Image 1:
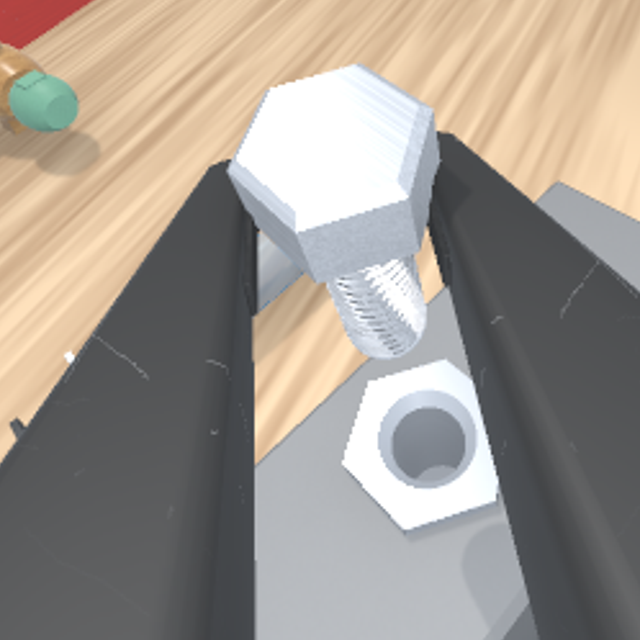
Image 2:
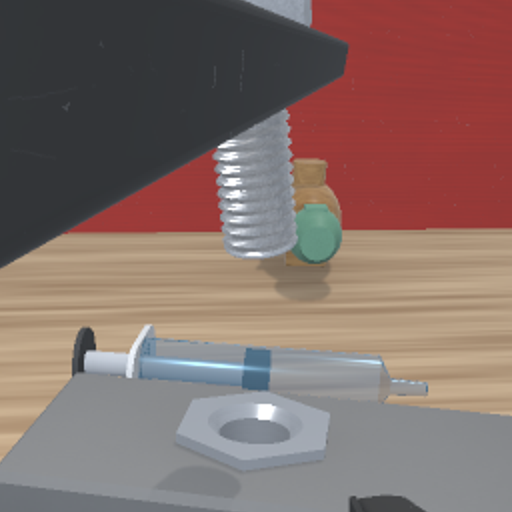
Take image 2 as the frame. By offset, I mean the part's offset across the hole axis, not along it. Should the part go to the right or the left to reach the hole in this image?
The right
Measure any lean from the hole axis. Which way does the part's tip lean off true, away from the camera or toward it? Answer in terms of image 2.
Away
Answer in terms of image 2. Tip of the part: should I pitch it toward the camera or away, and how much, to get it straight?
Toward, 8°
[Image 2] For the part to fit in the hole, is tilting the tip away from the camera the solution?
No
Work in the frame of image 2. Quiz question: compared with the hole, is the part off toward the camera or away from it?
Away from it
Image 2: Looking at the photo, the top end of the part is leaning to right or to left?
left
